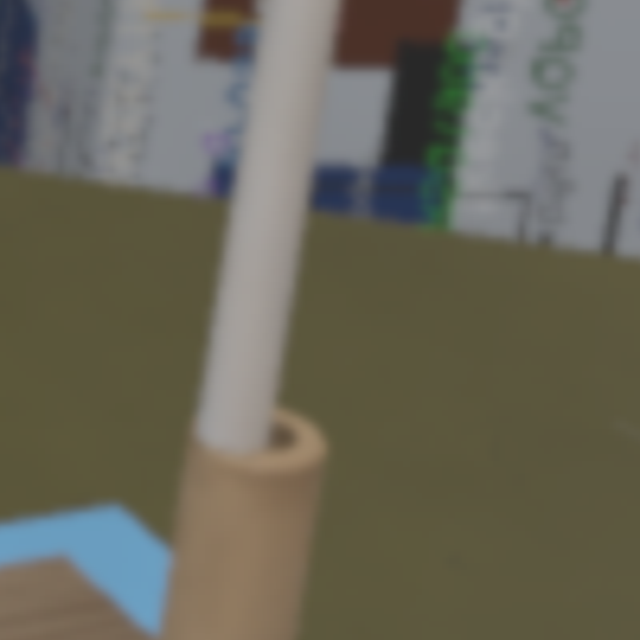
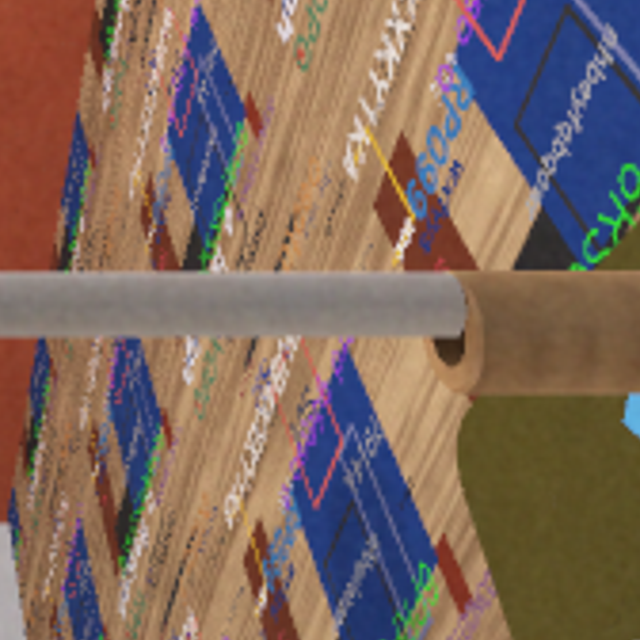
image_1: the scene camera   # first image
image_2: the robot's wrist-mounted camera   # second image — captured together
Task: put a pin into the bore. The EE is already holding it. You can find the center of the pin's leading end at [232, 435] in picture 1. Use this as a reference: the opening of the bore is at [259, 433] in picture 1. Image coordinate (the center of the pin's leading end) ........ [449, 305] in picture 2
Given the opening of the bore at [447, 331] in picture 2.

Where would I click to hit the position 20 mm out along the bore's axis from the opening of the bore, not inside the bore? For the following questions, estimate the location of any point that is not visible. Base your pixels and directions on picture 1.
[301, 168]
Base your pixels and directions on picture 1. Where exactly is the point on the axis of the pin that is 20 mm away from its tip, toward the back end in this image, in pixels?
[274, 170]
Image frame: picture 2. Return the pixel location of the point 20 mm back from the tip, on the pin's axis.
[194, 305]
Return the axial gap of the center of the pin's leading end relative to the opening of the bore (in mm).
0
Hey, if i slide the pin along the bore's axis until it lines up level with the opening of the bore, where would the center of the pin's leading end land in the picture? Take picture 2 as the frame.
[451, 305]
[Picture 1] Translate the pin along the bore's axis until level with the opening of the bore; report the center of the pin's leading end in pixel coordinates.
[232, 437]
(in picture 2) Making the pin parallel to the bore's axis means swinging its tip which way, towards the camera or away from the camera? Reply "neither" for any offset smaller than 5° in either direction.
neither
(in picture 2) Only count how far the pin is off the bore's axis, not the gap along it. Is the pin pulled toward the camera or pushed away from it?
pulled
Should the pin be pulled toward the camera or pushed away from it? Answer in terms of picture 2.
pushed
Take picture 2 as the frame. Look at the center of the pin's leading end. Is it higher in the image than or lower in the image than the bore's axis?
Higher
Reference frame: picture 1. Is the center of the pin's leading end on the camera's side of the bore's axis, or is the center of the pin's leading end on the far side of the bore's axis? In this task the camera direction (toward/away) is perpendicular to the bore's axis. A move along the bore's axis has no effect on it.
Camera's side
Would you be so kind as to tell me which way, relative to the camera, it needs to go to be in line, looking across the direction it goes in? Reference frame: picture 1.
Away from the camera
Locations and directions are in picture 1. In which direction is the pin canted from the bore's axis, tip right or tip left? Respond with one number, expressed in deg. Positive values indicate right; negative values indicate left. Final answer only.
0
